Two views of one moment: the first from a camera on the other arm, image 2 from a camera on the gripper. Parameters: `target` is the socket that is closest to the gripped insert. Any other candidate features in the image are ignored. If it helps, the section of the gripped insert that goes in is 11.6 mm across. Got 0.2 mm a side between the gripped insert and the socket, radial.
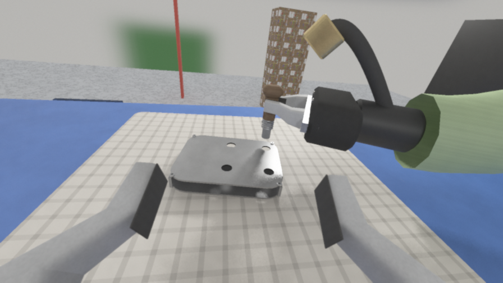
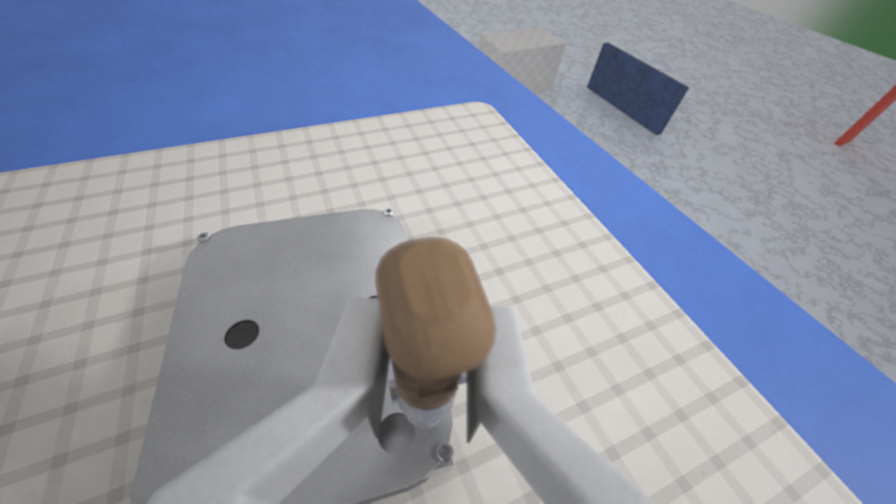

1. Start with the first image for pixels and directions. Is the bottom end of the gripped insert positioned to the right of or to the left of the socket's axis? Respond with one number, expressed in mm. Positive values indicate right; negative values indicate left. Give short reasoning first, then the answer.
Tip at [265, 137], socket at [266, 148]
Gap along the axis ≈ 11.6 mm
Pushed straight in, it lands at [264, 144]
Its miss has a component of 2.4 px left
Scale that way ≈ 0.74 px/mm
Offset = 2.4 / 0.74 = 3.2 mm
Final answer: -3.2

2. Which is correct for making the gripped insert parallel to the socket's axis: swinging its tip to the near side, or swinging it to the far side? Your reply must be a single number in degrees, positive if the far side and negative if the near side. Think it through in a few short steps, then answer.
If it were straight, the gripped insert would be seen about 62° from end-on
It's seen about 62° from end-on
Its top leans 62 - 62 = 0°
Final answer: 0

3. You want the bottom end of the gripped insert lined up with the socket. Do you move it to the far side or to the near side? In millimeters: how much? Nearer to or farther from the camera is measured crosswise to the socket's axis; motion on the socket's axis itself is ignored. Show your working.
The first image: tip at [265, 137], socket at [266, 148]
The second image: tip at [424, 408], socket at [396, 432]
Let g be the gap along the axis, d the offset away from the first image's camera, and s the offset to the right in the first image
s ≈ -3.2 mm
In the first image it looks 14.7 mm out along the axis: 0.86 g + 0.52 d = 14.7
In the second image it looks 9.6 mm across the axis (right is positive): 0.99 d - 0.16 s = 9.6
Solving: g = 11.5 mm, d = 9.2 mm
Final answer: 9.2 mm to the near side

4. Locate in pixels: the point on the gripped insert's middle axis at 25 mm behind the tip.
[268, 120]

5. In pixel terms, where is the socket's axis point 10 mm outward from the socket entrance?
[267, 141]

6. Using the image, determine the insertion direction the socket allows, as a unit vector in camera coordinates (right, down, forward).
[-0.11, 0.86, 0.50]

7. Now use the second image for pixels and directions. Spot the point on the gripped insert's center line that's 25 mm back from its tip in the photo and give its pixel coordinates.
[427, 379]

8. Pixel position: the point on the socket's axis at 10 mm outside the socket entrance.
[394, 424]

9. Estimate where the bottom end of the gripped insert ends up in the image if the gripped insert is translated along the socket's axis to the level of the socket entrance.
[424, 418]
